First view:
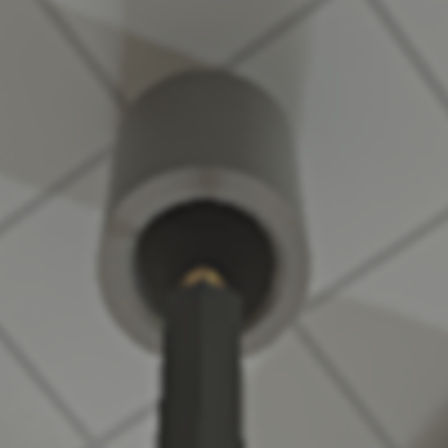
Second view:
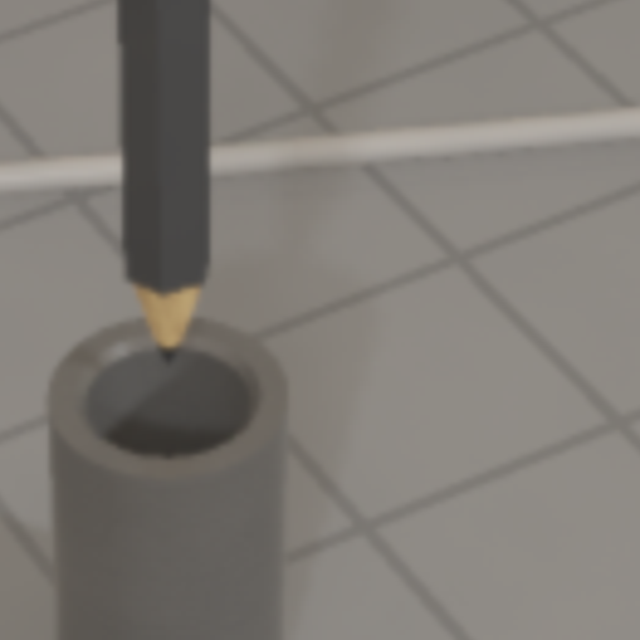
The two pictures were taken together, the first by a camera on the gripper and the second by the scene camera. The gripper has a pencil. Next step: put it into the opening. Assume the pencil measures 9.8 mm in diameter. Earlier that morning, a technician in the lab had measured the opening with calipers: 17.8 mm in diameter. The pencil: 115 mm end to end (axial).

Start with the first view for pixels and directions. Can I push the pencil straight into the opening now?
Yes. It's lined up and straight, so slide it straight in.
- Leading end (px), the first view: x=203, y=271
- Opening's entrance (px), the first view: x=203, y=269
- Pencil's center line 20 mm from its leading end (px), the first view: x=201, y=341
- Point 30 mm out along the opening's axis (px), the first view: x=202, y=374
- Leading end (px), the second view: x=168, y=360
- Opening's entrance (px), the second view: x=167, y=394
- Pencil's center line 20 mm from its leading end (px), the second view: x=167, y=215
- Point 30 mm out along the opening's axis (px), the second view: x=165, y=175
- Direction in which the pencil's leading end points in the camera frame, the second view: [0.08, 0.68, 0.73]
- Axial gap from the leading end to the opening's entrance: 4 mm
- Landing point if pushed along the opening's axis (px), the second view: x=169, y=387
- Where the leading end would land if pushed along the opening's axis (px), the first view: x=203, y=259
